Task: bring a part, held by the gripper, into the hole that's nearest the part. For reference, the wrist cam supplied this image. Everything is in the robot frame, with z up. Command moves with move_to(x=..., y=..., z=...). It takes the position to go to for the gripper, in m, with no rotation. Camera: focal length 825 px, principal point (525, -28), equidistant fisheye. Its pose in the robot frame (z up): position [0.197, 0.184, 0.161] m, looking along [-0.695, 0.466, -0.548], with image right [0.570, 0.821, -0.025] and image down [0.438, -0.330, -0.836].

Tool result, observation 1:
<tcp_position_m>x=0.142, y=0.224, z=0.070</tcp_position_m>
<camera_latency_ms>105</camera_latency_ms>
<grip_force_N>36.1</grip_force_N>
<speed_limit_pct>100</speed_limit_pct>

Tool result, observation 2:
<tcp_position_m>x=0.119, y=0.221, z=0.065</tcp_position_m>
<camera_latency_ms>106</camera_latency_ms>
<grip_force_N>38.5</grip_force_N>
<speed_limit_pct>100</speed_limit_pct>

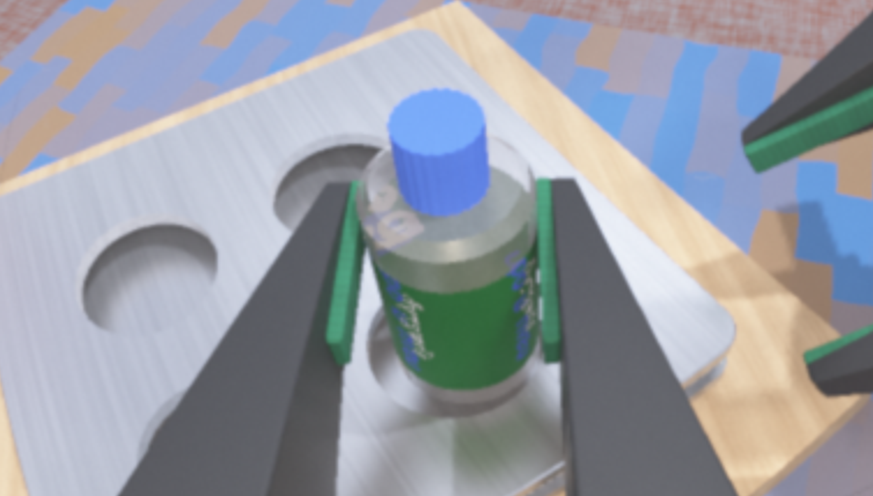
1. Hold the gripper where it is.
move_to(x=0.119, y=0.221, z=0.065)
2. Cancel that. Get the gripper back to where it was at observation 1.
move_to(x=0.142, y=0.224, z=0.070)
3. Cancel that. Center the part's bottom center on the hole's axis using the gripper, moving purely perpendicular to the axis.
move_to(x=0.116, y=0.220, z=0.065)
